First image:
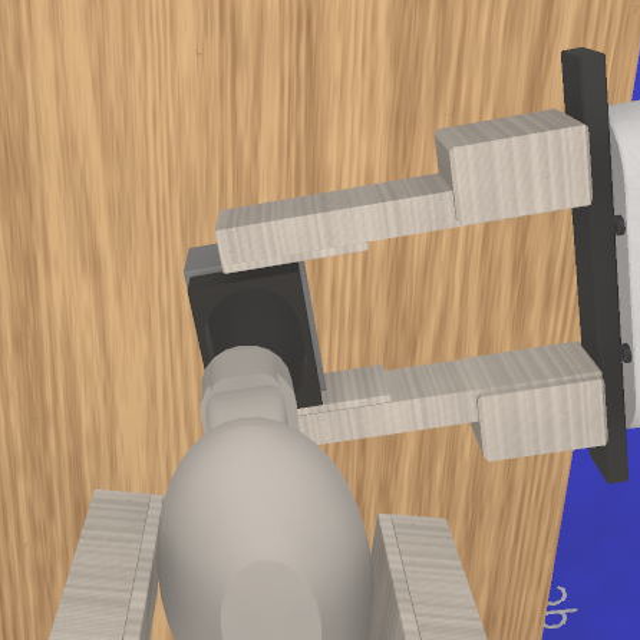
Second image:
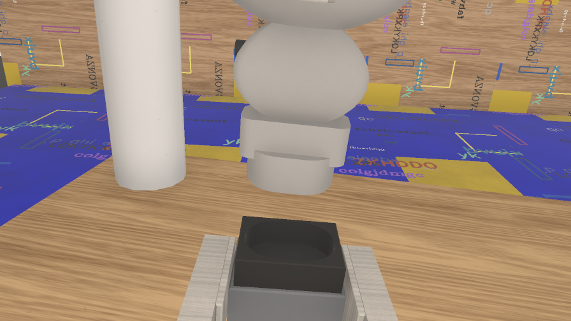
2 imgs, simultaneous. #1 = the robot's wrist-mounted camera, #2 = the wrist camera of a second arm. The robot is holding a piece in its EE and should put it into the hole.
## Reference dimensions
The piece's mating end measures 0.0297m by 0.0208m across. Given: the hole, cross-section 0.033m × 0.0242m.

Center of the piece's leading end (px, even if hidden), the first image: x=248, y=401
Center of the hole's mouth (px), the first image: x=256, y=349
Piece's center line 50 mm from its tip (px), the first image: x=261, y=526
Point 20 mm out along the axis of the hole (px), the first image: x=256, y=384
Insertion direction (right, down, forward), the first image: [0.01, -0.33, 0.95]
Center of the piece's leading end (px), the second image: x=289, y=179
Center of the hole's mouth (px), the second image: x=290, y=239
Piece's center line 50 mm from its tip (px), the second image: x=305, y=29
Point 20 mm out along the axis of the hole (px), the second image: x=295, y=190
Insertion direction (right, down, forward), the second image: [-0.09, 0.92, 0.39]
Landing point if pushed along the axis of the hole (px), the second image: x=282, y=235
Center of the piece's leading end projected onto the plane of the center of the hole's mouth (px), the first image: x=249, y=360
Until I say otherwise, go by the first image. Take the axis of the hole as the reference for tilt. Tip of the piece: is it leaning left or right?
Left.
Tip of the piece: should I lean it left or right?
Right.
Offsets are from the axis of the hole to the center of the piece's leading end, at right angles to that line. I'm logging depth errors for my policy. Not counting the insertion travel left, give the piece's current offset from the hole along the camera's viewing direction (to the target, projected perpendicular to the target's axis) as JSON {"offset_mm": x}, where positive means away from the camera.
{"offset_mm": 3.0}
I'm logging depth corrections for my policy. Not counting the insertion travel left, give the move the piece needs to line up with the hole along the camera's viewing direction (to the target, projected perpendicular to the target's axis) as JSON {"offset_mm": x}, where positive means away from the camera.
{"offset_mm": -3.0}
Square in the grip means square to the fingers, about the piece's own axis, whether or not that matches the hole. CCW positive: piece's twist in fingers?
+13°
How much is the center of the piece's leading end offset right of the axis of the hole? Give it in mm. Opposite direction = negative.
-1.8
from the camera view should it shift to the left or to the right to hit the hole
to the right
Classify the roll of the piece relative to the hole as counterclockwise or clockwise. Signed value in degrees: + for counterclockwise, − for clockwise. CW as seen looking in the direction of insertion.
-3
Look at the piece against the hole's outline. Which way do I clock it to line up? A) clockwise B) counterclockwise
B
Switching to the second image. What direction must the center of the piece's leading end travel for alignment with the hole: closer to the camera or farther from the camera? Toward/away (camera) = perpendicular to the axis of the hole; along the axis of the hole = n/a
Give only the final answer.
Closer
